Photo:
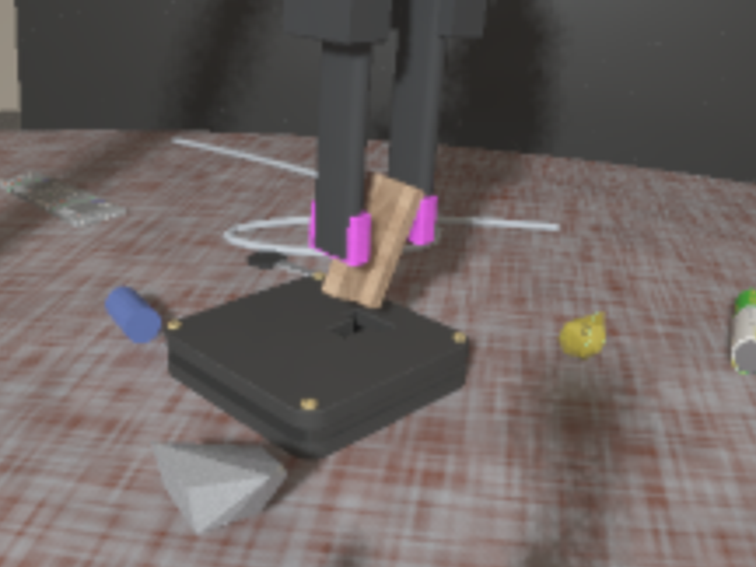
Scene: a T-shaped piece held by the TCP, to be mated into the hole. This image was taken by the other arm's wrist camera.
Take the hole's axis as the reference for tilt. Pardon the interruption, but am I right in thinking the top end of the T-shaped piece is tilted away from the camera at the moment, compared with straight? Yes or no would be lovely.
Yes
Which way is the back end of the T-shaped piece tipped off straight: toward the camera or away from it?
The back end is tipped away from the camera.
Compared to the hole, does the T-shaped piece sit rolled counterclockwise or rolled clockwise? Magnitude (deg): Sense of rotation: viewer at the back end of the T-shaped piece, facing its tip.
Can't tell exactly from this view: somewhere between 20 degrees clockwise and 12 degrees counterclockwise. I'd look again from closer, or from another side.
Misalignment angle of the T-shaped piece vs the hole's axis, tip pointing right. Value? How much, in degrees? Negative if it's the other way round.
-19
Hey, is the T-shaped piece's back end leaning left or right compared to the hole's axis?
right
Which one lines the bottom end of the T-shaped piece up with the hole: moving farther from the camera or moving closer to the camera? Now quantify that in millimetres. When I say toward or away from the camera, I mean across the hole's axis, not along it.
Unclear from this view: somewhere between 5.0 mm closer and 9.0 mm farther. I'd look again from closer, or from another side.
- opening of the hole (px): (356, 324)
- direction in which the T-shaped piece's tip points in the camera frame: [-0.38, 0.90, 0.23]
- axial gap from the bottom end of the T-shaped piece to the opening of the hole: 13.7 mm
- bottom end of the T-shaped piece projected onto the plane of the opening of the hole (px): (344, 328)
